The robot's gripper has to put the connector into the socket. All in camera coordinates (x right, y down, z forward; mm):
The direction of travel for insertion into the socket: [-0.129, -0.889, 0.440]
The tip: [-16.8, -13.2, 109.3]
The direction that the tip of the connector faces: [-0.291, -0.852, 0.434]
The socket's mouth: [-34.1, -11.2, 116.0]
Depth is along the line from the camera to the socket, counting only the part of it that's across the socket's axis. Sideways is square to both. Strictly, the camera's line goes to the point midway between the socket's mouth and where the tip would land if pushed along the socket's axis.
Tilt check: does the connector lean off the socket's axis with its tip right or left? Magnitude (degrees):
Left, 9°

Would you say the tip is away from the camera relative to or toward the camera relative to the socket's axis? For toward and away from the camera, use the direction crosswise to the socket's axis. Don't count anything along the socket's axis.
Toward

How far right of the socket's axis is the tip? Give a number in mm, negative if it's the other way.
+15.4

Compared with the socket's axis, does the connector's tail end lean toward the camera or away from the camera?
Toward
